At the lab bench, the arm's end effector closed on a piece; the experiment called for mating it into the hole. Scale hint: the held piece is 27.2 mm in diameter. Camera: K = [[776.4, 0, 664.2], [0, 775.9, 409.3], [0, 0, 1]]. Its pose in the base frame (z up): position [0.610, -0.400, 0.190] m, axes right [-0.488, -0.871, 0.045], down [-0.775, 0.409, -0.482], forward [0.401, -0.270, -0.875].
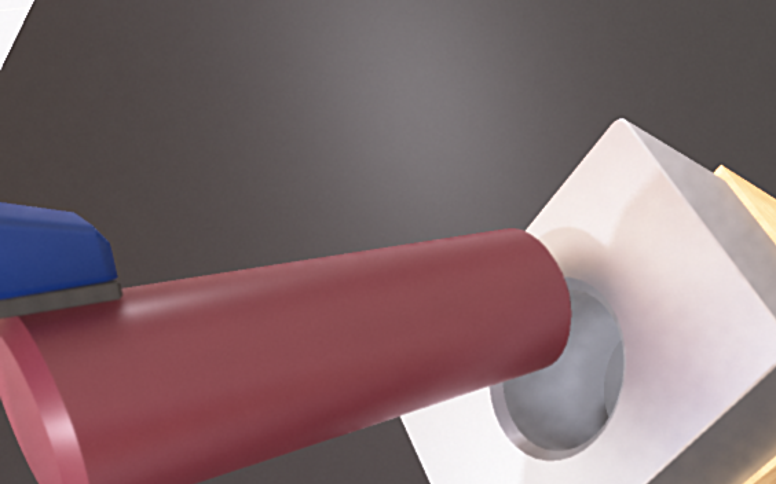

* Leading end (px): (529,298)
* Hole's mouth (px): (552,368)
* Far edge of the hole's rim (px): (497,355)
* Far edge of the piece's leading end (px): (492,291)
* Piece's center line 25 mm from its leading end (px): (417,326)
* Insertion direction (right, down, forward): [0.57, 0.06, 0.82]
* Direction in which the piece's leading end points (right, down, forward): [0.65, -0.29, 0.71]
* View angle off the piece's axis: 52°
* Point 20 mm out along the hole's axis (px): (473,356)
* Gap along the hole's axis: 4.5 mm
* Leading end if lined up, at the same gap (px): (536,366)
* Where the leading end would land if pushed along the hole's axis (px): (546,302)
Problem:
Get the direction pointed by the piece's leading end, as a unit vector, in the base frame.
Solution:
[0.19, -0.87, -0.45]
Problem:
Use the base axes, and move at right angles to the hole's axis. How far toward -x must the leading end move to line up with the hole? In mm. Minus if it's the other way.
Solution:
11.9
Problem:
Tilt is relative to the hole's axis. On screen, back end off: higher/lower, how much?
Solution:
Lower, 22°
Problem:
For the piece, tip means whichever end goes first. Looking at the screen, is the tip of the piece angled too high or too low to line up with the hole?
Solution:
Too high
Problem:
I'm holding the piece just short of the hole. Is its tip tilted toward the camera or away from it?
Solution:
Toward the camera.
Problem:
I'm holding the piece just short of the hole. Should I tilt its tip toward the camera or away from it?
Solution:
Away from the camera.
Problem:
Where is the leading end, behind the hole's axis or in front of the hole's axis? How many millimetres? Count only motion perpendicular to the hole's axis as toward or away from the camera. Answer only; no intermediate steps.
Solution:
5.2 mm behind
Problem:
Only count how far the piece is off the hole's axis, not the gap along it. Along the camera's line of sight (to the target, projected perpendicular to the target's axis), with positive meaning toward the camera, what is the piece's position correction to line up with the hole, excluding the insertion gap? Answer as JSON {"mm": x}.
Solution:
{"mm": 5.2}
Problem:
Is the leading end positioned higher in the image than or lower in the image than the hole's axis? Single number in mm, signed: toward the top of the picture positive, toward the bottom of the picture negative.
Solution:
12.4
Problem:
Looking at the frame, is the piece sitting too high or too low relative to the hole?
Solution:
Too high
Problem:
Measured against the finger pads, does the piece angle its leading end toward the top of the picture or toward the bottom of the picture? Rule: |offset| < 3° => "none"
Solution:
none
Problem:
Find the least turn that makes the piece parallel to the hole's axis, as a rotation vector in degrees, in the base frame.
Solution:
[19, 8, -8]
